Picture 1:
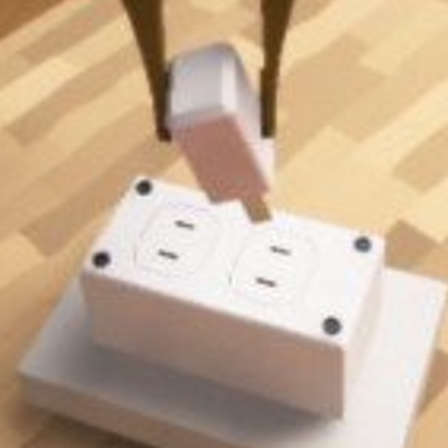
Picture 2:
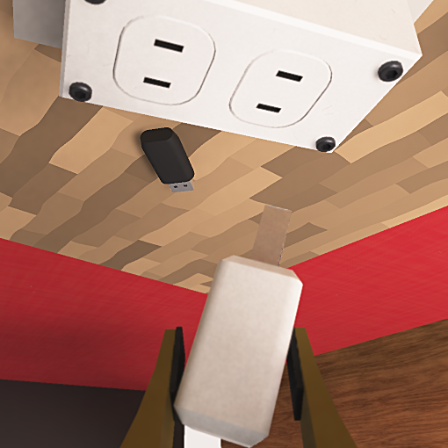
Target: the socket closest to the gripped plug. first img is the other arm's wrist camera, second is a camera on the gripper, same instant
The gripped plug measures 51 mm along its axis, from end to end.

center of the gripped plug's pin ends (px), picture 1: (262, 204)
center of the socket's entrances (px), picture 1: (273, 266)
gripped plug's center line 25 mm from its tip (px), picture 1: (231, 144)
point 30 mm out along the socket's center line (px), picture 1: (270, 197)
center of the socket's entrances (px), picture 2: (278, 92)
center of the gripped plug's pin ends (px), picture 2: (276, 220)
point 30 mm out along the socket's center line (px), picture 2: (287, 189)
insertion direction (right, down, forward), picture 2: [0.00, -0.89, 0.46]
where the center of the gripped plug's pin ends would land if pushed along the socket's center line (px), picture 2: (268, 110)
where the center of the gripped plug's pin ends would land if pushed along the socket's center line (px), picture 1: (265, 284)
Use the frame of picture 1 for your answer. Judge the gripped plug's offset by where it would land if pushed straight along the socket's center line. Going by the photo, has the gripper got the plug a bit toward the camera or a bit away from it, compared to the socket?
A bit toward the camera, 7 mm.
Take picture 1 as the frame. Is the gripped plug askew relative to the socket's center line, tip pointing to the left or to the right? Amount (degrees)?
17° right
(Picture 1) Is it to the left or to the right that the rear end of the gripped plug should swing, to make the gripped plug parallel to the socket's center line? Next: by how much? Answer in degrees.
17° right
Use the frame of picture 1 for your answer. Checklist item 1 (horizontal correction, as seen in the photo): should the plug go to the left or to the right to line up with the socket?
Right
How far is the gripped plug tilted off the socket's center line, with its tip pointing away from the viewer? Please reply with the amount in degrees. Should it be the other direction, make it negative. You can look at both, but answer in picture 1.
2
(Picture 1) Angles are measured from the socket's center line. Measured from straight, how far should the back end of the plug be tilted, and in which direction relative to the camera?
2°, away from the camera
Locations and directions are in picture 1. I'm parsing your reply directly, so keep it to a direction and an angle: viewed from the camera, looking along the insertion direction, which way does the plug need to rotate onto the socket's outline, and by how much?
clockwise 21°
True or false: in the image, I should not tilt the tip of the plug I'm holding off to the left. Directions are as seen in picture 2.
False
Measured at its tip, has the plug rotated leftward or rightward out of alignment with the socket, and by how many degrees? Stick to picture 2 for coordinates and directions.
Rightward, 17°
